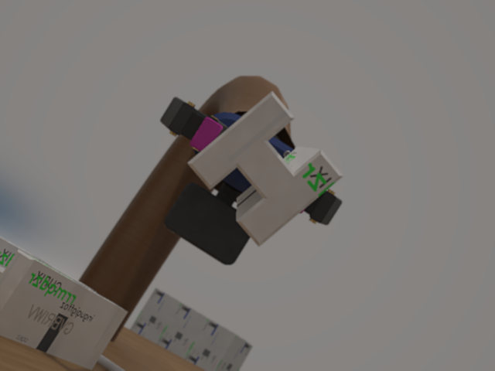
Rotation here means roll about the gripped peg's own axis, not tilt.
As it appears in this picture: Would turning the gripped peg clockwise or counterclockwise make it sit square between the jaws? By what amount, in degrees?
Counterclockwise, 17.7 degrees
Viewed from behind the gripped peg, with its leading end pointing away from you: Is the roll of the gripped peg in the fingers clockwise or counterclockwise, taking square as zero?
Counterclockwise
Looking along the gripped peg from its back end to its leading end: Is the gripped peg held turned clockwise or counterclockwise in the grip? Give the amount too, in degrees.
Counterclockwise, 17.7 degrees
